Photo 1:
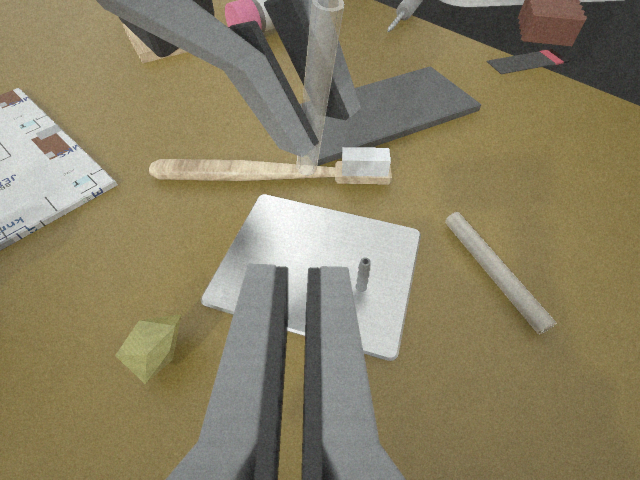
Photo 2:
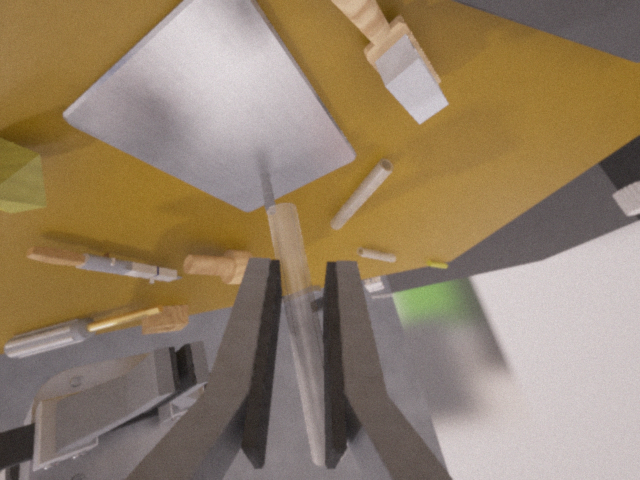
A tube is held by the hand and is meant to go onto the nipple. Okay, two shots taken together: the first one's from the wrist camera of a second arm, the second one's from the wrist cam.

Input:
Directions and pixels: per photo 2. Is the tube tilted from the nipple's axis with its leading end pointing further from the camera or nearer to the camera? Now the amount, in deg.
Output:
10° nearer
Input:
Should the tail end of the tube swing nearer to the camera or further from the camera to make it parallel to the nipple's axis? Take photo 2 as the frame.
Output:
nearer
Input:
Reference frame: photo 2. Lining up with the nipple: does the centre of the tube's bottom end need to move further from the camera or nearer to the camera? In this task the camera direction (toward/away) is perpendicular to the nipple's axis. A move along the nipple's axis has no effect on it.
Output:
further
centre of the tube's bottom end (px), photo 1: (306, 167)
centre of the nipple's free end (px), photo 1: (365, 261)
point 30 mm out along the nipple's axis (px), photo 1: (375, 199)
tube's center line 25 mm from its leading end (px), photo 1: (314, 109)
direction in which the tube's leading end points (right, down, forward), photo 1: [-0.12, 0.49, 0.86]
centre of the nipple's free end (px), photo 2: (271, 212)
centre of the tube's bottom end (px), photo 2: (281, 208)
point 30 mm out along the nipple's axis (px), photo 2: (284, 290)
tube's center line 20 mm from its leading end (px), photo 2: (297, 289)
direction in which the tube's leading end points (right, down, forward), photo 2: [-0.21, -0.96, 0.20]
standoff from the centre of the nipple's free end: 17.7 mm
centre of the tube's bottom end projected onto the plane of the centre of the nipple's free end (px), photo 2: (270, 151)
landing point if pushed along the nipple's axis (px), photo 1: (308, 203)
